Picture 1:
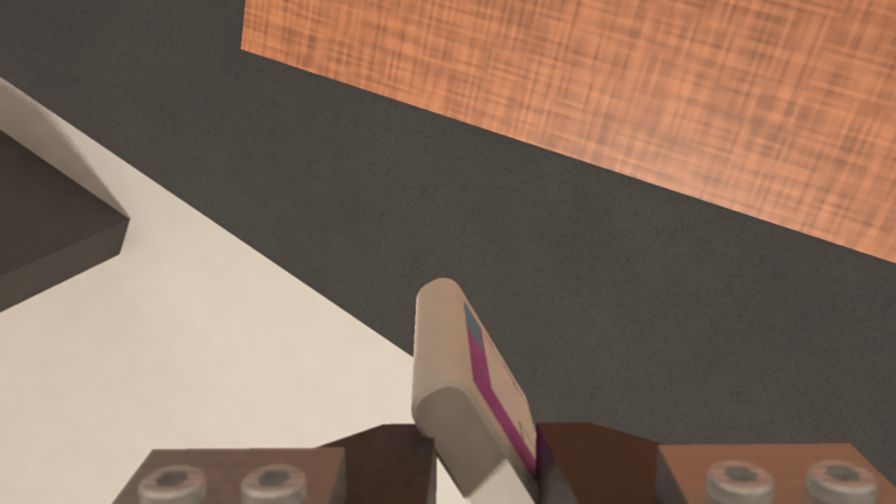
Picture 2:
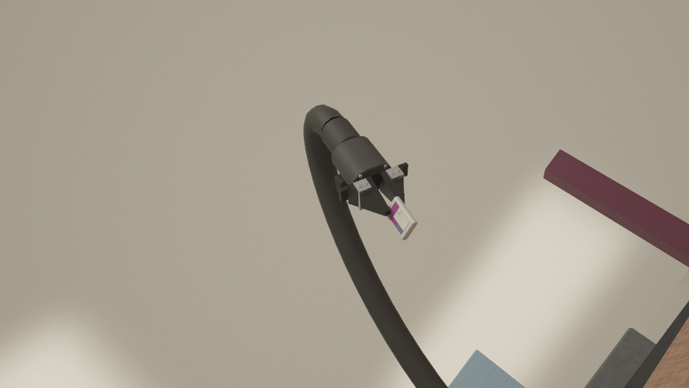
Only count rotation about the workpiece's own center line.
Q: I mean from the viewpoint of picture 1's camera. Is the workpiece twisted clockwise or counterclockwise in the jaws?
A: Counterclockwise
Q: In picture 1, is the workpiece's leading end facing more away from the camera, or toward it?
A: Away
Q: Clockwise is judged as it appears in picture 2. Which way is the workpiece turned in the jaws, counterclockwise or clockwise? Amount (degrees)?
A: Clockwise, 29 degrees
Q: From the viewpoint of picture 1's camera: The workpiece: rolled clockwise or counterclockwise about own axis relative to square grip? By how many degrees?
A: Counterclockwise, 29 degrees
